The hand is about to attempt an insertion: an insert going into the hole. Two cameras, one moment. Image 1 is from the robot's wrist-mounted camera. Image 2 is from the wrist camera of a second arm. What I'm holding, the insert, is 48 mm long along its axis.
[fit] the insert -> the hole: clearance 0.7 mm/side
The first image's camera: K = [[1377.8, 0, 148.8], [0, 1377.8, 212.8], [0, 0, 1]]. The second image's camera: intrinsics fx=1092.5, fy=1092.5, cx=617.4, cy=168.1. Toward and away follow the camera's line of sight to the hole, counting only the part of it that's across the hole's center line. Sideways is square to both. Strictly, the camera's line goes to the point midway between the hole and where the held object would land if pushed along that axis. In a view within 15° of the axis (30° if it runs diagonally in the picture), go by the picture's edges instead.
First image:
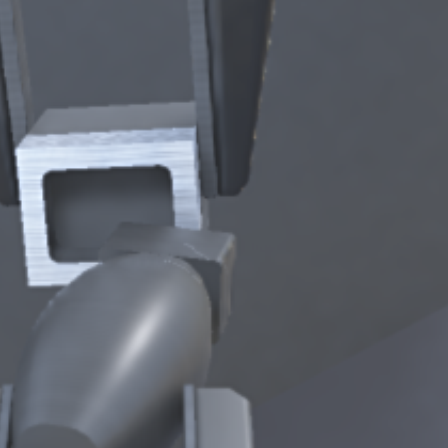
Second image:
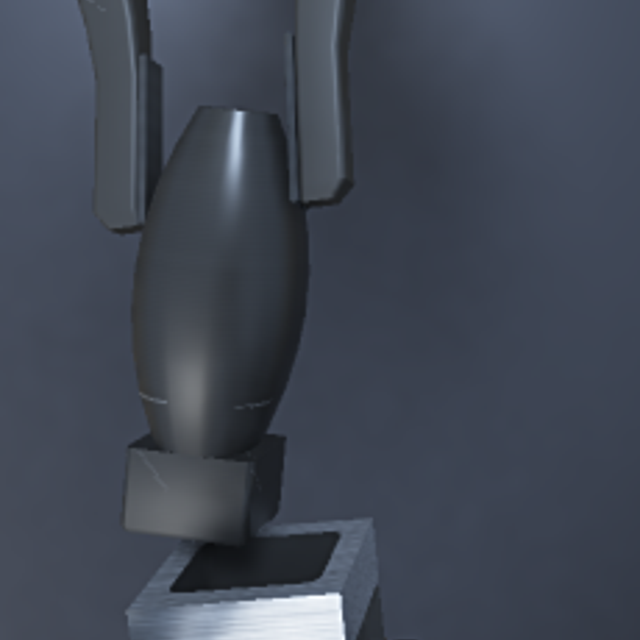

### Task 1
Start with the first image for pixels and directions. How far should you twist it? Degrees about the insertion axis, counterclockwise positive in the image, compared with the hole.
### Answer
+6
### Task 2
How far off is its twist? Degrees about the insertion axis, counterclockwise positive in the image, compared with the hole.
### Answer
-6
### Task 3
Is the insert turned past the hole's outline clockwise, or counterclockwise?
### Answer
clockwise
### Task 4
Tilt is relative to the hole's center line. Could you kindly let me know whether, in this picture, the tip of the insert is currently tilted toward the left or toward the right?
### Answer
The tip is tilted toward the right.
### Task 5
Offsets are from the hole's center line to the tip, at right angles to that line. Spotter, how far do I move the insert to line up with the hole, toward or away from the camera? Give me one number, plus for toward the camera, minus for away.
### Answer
+3 mm
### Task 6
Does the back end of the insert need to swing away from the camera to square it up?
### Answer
No
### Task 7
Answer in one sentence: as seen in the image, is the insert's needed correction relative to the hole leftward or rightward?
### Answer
Its needed correction is leftward.
